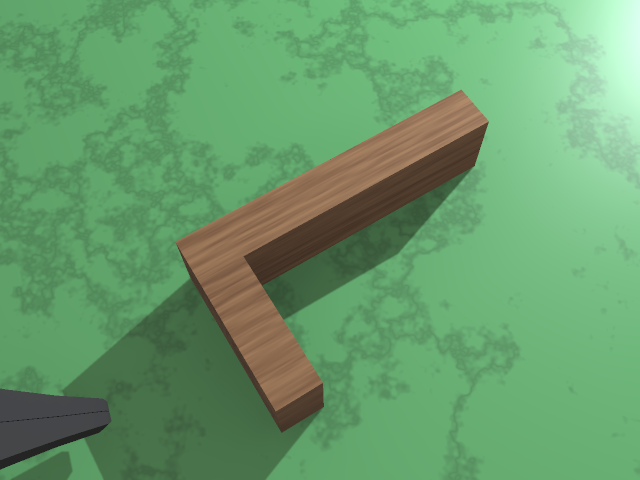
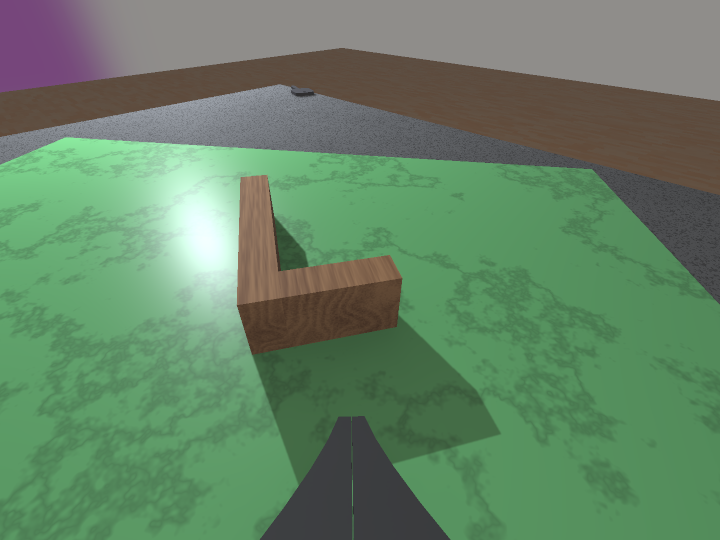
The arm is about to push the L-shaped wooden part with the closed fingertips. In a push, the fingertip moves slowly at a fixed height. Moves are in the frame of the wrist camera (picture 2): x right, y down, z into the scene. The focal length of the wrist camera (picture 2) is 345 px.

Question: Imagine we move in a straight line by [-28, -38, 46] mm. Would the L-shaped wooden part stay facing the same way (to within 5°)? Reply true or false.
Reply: true

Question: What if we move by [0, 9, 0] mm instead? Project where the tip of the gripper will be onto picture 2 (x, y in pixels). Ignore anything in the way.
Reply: [351, 454]
